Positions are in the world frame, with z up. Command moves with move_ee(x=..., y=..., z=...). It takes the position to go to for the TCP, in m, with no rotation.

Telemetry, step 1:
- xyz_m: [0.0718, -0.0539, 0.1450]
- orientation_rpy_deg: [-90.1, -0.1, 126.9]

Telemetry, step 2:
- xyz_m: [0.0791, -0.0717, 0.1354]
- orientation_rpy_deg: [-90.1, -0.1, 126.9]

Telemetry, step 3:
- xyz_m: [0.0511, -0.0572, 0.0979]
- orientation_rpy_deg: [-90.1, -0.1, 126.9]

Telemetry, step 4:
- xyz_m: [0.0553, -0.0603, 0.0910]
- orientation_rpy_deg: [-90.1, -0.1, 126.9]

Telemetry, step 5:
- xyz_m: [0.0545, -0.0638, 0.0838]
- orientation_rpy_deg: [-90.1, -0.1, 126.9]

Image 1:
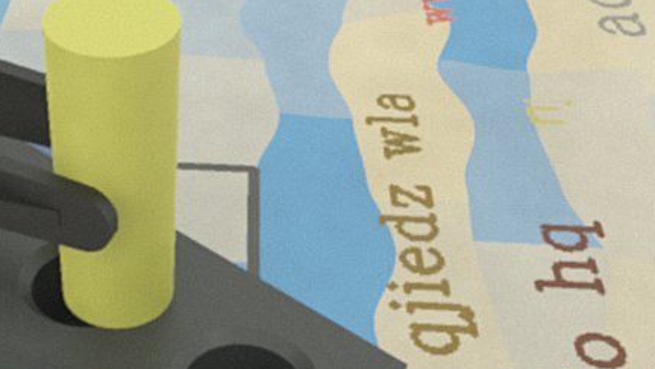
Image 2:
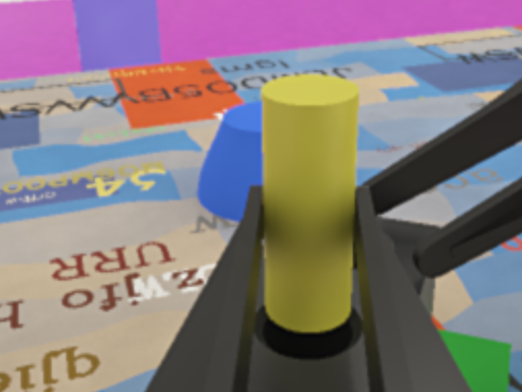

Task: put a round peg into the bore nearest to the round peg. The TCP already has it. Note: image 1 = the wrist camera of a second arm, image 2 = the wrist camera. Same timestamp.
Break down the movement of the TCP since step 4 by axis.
[-0.0008, -0.0035, -0.0072]

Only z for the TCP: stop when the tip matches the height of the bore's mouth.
move_ee(x=0.0545, y=-0.0638, z=0.0836)
